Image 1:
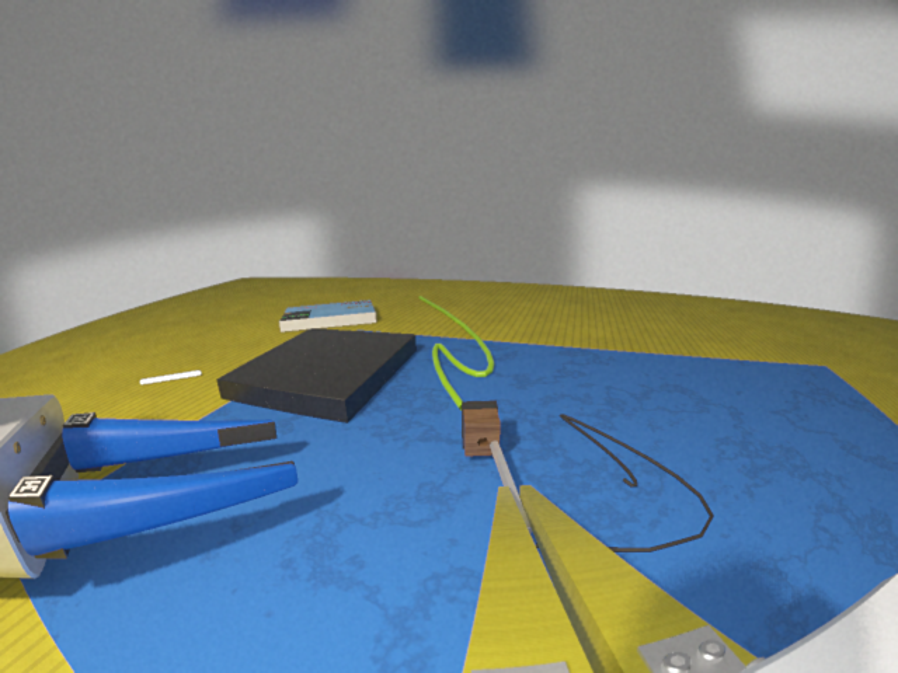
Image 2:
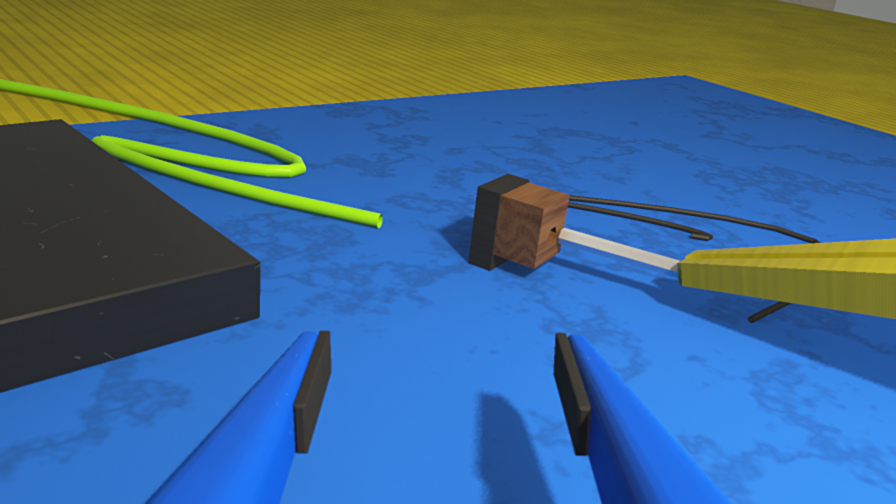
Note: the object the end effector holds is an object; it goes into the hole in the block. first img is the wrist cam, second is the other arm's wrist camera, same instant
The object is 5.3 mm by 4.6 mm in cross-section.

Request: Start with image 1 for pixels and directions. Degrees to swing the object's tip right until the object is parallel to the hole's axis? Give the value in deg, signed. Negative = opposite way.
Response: 5
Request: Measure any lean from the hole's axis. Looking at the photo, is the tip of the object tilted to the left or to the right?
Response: To the left.
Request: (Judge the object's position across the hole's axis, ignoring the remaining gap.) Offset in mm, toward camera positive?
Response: -3 mm
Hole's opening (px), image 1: (483, 442)
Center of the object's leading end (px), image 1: (494, 444)
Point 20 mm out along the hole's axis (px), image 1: (486, 465)
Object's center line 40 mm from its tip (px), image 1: (512, 494)
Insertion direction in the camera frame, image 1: [0.00, -0.29, 0.96]
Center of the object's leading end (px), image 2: (560, 235)
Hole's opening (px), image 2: (551, 235)
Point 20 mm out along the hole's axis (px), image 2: (610, 255)
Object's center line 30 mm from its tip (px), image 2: (651, 261)
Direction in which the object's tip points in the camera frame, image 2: [-0.88, -0.28, 0.40]
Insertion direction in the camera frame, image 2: [-0.83, -0.30, 0.47]
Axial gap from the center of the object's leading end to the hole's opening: 0.000 m
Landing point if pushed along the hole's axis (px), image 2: (559, 235)
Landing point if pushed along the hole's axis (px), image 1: (494, 444)
